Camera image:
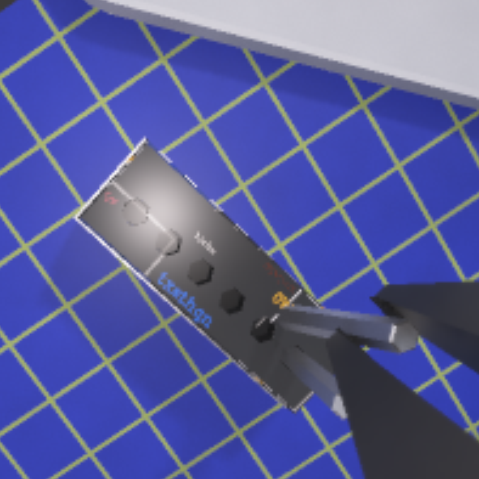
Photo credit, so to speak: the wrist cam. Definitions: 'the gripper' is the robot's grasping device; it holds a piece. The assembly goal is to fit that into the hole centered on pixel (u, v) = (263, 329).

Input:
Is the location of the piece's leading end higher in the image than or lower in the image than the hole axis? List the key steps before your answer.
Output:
Tip at [287, 316], hole at [263, 329]
Gap along the axis ≈ 7.0 mm
Pushed straight in, it lands at [282, 313]
Its miss has a component of 16.7 px toward the top of the picture
Scale that way ≈ 3.25 px/mm
Offset = 16.7 / 3.25 = 5.1 mm
So: higher

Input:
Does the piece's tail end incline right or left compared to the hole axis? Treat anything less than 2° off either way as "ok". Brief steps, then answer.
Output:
Tip at [287, 316]
50 mm back along its center line: [376, 331]
If it were straight, that would be at [339, 350]
The difference has a component of 37.5 px right
At about 4.44 px/mm, that's 37.5 / 4.44 = 8.4 mm
Its tail end leans asin(8.4 / 50) = 10° that way, so its tip points left
So: right

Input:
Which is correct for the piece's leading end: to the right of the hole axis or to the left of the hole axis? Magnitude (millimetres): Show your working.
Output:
Tip at [287, 316], hole at [263, 329]
Gap along the axis ≈ 7.0 mm
Pushed straight in, it lands at [282, 313]
Its miss has a component of 18.6 px right
Scale that way ≈ 3.25 px/mm
Offset = 18.6 / 3.25 = 5.7 mm
So: 5.7 mm right

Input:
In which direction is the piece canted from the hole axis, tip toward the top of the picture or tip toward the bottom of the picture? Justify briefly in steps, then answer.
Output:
Tip at [287, 316]
50 mm back along its center line: [376, 331]
If it were straight, that would be at [339, 350]
The difference has a component of 17.5 px toward the top of the picture
At about 4.46 px/mm, that's 17.5 / 4.46 = 3.9 mm
Its tail end leans asin(3.9 / 50) = 4° that way, so its tip points toward the bottom of the picture
So: down
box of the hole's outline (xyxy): [250, 317, 275, 342]
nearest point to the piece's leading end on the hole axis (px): [267, 334]
